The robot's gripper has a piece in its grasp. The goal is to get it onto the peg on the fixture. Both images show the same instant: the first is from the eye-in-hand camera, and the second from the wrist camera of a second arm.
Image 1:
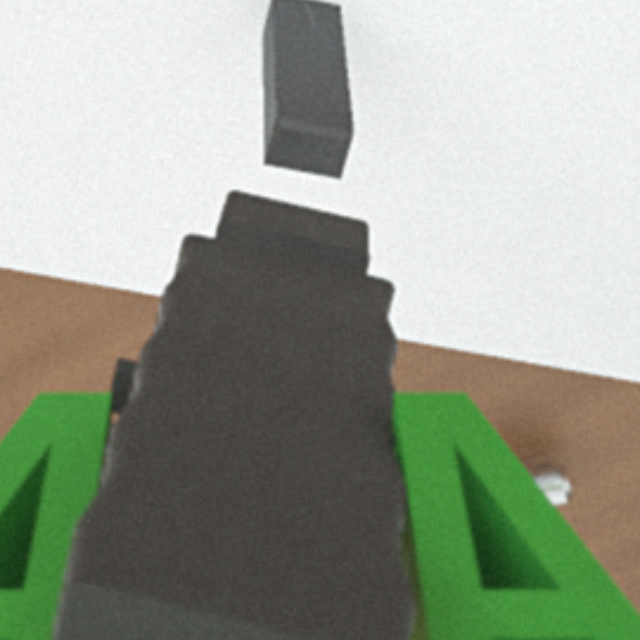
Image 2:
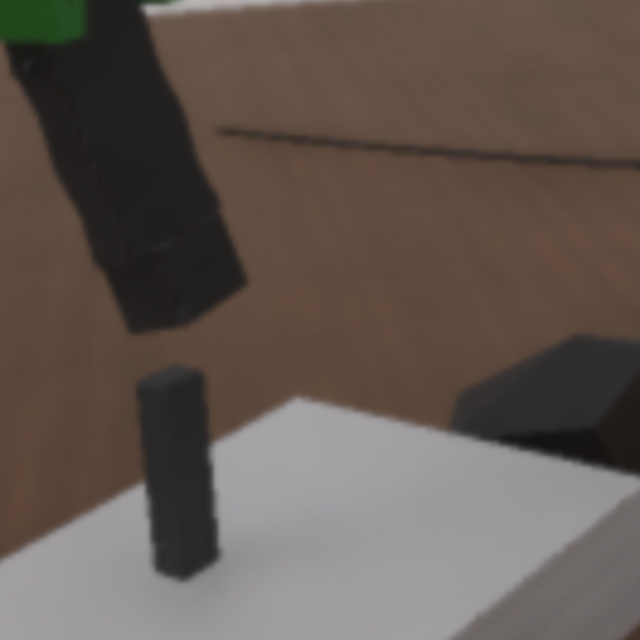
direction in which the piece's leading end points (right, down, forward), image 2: [0.37, 0.89, 0.26]
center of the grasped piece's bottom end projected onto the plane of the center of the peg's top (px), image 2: [196, 384]
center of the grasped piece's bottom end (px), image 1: [286, 261]
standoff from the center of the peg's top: 9.6 mm
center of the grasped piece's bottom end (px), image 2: [190, 309]
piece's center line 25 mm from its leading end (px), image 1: [269, 368]
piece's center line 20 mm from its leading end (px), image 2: [126, 153]

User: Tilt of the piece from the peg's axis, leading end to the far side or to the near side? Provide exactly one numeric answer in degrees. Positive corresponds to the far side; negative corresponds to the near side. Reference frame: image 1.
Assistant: 17.6
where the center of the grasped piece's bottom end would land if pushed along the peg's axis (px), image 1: [284, 199]

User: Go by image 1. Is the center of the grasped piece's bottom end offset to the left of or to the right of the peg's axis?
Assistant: left

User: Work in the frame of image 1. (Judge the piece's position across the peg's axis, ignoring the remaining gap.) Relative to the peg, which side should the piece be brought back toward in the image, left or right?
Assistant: Right
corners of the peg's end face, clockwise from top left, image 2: [142, 379], [173, 363], [197, 369], [165, 384]
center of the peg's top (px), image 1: [309, 152]

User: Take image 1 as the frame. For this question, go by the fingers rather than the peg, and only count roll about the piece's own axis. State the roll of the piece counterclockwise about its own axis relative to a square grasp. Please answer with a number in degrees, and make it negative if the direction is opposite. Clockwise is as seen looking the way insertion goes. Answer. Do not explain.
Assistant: -12.7
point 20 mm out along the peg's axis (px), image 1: [317, 285]
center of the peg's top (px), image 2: [169, 374]
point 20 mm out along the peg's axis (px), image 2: [155, 217]

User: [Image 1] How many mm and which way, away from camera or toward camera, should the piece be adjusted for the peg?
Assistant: 4.8 mm toward the camera.

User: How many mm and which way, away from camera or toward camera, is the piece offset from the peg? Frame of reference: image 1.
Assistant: 4.8 mm away from the camera.
